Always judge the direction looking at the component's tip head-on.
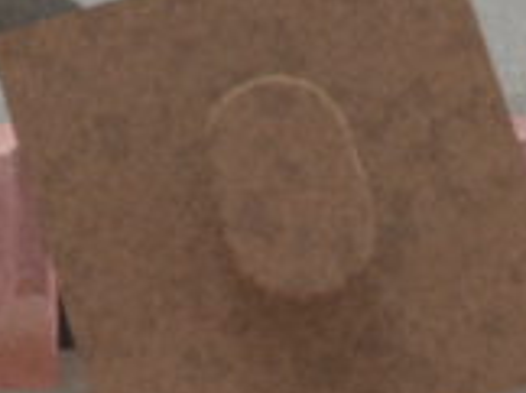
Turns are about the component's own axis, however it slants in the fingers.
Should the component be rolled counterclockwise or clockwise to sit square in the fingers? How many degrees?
16° clockwise

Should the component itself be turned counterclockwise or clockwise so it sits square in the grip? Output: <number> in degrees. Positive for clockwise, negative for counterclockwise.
+16
